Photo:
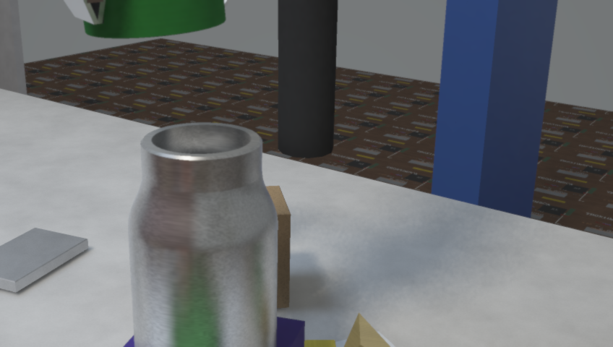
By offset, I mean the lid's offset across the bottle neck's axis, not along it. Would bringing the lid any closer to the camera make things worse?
No
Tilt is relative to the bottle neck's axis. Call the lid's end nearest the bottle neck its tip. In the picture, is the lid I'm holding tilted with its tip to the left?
No
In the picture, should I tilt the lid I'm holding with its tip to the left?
Yes
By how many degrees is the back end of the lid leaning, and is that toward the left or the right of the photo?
5°, toward the left.
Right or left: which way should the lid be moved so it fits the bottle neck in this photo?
right
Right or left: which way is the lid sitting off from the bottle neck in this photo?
left
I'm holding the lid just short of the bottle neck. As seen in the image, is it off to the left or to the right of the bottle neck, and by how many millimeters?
To the left, 17.2 mm
